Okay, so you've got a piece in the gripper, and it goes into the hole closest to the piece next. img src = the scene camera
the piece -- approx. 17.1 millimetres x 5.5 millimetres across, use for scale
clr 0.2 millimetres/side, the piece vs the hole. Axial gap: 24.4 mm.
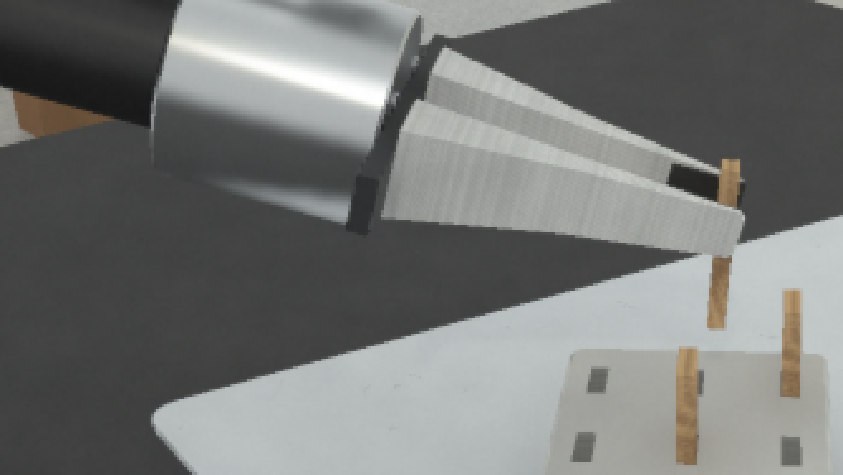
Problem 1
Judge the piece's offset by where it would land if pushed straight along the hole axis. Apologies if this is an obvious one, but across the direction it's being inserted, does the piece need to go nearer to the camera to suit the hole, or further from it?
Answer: further
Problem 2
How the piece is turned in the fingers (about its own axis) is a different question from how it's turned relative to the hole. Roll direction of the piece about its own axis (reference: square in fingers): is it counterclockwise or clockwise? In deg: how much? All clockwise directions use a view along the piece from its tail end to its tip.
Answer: 0°
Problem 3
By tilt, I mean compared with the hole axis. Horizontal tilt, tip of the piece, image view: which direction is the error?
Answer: Left
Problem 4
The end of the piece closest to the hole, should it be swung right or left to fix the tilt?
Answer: It should be swung right.
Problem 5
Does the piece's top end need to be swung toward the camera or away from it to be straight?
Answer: The top end needs to be swung toward the camera.
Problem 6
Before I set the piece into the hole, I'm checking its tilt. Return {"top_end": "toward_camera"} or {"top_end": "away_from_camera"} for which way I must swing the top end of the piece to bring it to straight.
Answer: {"top_end": "toward_camera"}
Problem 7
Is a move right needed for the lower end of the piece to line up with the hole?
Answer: no
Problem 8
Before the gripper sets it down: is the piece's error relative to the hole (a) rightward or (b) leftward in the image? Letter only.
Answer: a
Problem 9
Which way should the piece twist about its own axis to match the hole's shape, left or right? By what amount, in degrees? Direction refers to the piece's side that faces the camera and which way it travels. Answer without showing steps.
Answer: left, 1°
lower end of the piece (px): (716, 322)
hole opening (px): (694, 382)
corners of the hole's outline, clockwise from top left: (686, 369), (704, 369), (702, 395), (683, 395)
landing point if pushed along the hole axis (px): (715, 392)
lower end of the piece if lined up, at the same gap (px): (694, 312)
